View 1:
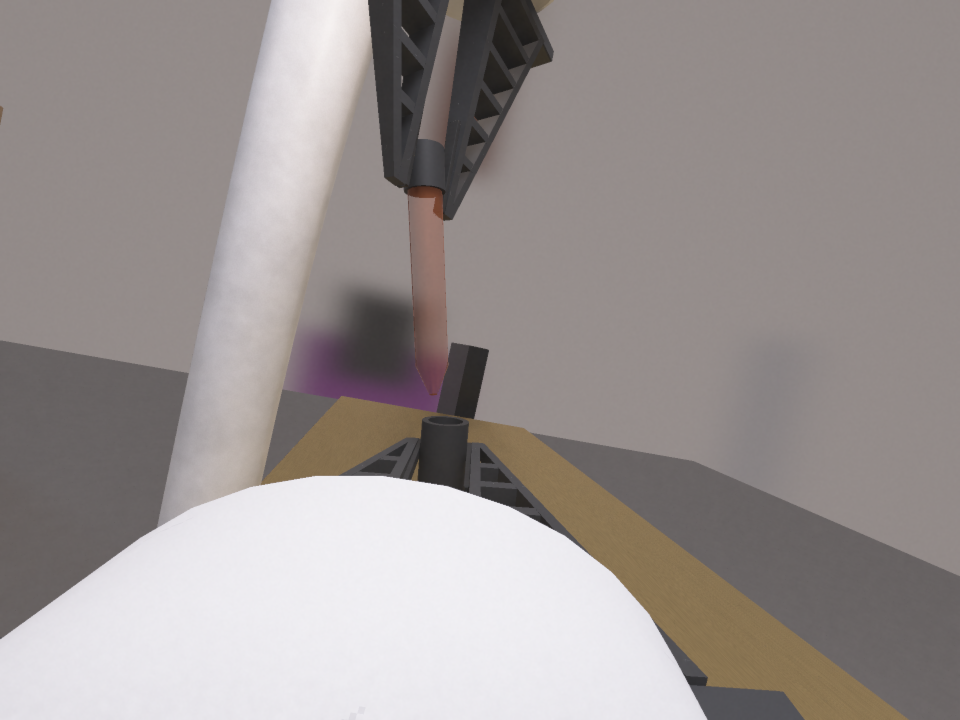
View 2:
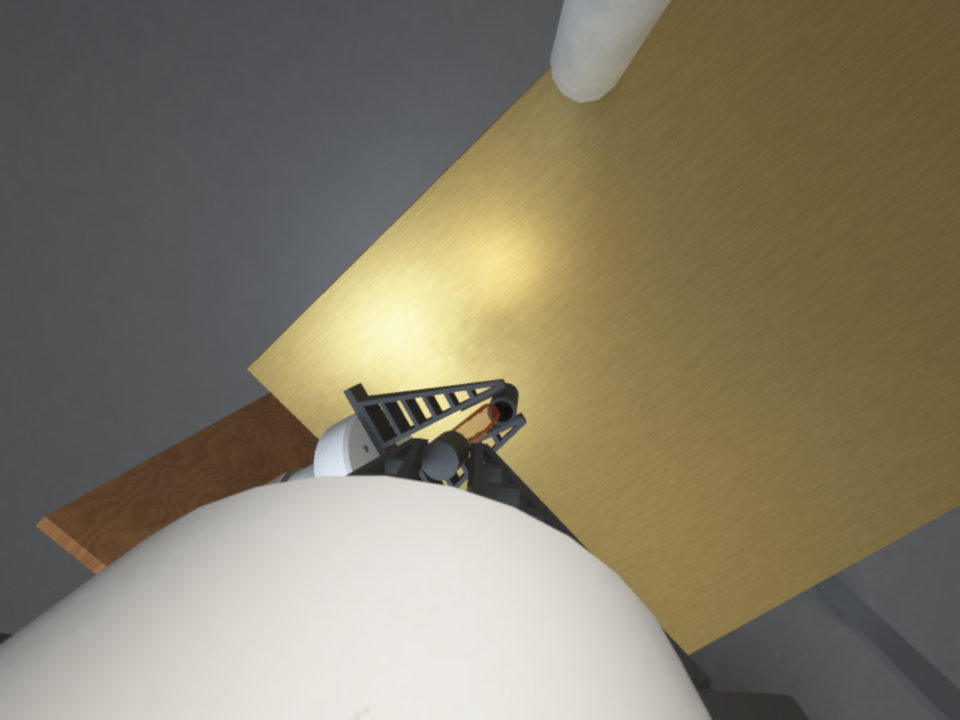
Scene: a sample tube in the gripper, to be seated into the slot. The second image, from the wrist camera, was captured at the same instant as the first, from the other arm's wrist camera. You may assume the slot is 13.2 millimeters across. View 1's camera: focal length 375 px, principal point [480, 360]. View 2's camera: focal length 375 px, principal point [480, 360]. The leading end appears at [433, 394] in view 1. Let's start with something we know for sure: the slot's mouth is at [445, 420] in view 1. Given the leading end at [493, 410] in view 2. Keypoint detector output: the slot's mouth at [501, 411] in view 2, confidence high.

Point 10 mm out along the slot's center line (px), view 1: [447, 394]
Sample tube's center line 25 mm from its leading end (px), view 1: [430, 326]
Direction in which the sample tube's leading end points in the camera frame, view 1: [0.02, 0.99, 0.13]
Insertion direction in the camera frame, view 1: [-0.08, 1.00, 0.04]
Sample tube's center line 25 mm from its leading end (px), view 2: [482, 420]
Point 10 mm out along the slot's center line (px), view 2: [500, 416]
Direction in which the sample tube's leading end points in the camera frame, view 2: [0.26, -0.08, 0.96]
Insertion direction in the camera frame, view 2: [0.13, -0.13, 0.98]
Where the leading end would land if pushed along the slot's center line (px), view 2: [494, 405]
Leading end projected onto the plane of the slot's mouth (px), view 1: [431, 420]
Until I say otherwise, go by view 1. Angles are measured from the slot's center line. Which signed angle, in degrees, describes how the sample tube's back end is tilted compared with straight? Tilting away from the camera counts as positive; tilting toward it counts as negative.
-5°
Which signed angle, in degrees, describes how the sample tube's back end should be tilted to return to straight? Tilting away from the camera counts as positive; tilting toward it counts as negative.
+5°
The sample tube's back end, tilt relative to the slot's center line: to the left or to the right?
Left
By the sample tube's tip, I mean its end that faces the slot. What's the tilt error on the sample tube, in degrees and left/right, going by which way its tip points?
7° right
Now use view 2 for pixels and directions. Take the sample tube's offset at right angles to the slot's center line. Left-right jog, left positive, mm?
-5.1 mm
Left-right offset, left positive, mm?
5.1 mm
